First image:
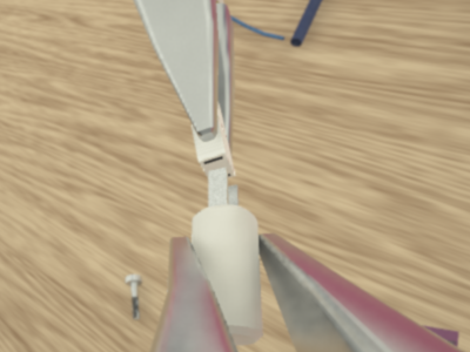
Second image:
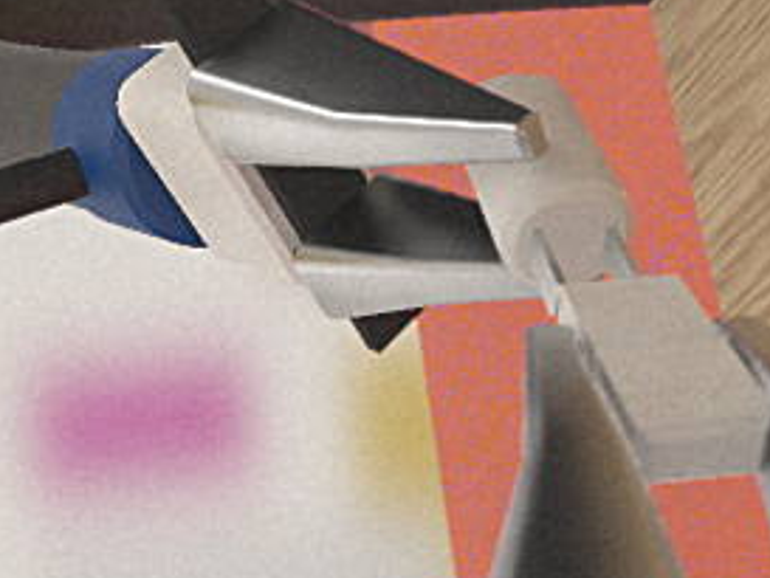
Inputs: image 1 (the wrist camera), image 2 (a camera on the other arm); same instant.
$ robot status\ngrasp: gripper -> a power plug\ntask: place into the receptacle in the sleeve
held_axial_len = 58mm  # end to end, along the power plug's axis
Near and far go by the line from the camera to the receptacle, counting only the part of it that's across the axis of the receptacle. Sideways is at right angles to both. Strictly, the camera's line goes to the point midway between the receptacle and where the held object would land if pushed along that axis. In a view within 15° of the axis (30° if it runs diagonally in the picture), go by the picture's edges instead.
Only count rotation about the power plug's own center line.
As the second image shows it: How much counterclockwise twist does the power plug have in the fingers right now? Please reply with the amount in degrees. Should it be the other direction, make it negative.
-29.0
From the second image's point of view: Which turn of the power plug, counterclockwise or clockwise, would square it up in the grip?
counterclockwise
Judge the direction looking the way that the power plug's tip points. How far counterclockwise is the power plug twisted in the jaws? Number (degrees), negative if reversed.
29.0
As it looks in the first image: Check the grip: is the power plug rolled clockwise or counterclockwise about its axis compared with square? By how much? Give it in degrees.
counterclockwise, 29.0 deg
